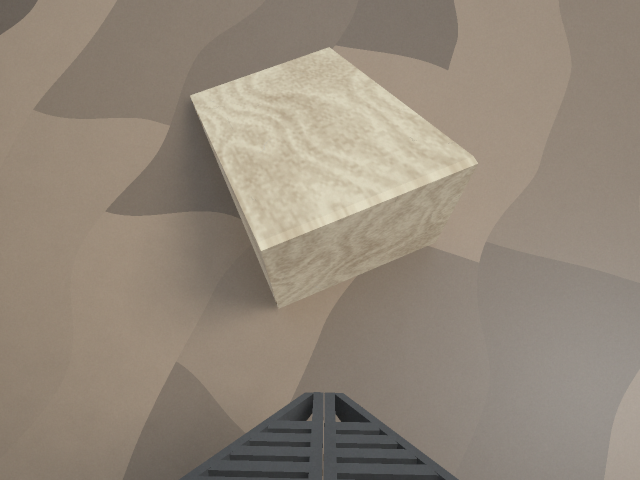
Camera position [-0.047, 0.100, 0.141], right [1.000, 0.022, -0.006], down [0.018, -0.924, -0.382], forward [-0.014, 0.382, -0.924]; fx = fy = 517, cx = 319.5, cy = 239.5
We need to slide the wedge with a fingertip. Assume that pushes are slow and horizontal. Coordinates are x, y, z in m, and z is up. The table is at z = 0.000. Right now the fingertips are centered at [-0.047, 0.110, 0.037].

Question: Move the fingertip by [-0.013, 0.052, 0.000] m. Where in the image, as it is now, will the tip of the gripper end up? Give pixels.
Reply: [271, 165]

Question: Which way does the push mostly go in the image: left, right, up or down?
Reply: up

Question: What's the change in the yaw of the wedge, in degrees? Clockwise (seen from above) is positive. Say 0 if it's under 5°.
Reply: 20

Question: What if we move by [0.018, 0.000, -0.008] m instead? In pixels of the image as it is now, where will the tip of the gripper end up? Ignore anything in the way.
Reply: [408, 406]

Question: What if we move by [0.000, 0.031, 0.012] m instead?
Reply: [327, 228]
